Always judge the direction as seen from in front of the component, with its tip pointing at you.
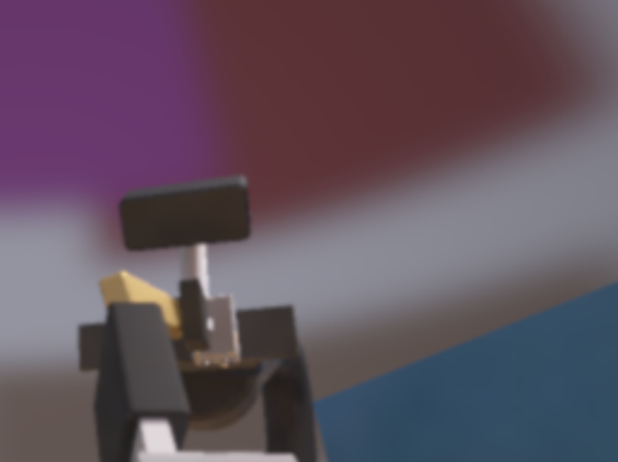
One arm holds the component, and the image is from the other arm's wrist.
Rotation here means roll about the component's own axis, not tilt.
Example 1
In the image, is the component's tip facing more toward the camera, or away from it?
Toward
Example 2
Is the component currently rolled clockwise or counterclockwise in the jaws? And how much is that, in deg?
12.2° counterclockwise
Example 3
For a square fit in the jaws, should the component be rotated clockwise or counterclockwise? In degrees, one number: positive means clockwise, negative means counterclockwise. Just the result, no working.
12.2
